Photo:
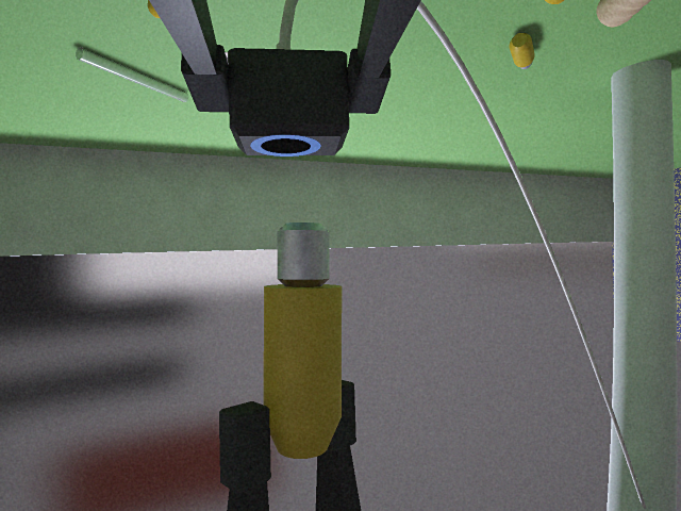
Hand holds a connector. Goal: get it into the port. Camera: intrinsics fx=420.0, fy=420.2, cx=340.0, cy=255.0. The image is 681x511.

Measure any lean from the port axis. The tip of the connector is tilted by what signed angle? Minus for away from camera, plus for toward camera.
+2°
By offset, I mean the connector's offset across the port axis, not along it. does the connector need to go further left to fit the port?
yes
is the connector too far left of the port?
no
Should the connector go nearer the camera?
No
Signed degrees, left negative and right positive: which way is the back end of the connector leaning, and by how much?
-2°
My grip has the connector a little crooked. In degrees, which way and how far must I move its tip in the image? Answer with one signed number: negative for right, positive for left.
2°
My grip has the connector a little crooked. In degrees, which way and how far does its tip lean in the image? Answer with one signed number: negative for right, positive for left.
-2°
